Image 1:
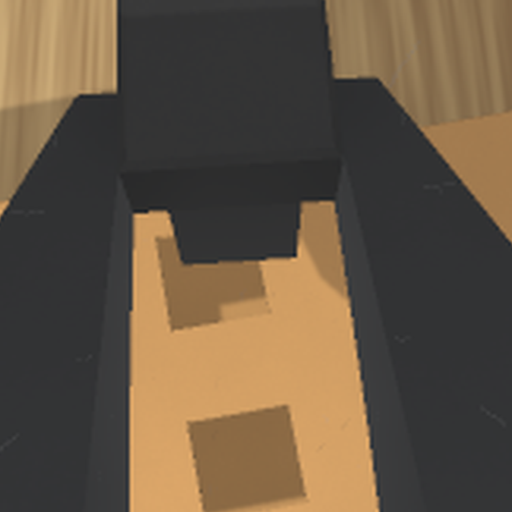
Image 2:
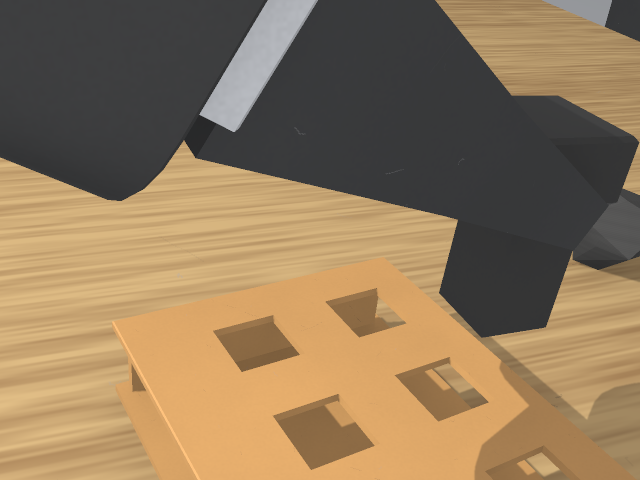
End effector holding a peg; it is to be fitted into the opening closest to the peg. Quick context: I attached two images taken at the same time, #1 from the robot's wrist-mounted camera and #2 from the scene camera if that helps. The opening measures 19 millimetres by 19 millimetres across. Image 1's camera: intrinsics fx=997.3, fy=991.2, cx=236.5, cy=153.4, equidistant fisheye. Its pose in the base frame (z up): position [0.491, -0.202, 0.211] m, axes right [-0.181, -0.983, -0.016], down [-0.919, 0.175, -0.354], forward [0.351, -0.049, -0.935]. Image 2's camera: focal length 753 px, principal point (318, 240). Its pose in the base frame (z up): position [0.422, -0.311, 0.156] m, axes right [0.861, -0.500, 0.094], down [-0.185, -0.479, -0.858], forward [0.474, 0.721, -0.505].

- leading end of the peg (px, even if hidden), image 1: (236, 209)
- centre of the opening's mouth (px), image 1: (211, 274)
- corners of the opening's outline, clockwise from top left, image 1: (155, 236), (251, 219), (270, 313), (171, 331)
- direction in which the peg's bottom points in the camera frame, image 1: [0.03, 0.40, 0.91]
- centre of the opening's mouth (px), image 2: (444, 387)
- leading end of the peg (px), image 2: (490, 311)
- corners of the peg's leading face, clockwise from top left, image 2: (441, 296), (499, 288), (541, 328), (481, 337)
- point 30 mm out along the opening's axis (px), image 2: (466, 293)
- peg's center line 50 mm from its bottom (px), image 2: (550, 115)
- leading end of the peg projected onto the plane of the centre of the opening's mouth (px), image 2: (468, 397)
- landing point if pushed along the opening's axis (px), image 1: (238, 252)

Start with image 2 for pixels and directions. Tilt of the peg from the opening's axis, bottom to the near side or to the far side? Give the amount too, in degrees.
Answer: near side, 2°

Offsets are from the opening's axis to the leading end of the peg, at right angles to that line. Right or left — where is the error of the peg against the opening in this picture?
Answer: Right

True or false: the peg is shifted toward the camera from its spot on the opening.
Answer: True

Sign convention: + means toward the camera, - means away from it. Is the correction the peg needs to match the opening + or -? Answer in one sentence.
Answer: The correction is -.

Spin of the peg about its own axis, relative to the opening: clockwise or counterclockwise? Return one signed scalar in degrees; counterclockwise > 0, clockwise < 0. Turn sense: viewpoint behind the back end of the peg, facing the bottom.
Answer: -7

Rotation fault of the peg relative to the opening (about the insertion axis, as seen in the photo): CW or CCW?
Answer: CW

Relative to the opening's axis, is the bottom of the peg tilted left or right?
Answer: left

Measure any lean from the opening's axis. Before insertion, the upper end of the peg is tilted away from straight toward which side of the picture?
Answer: Right
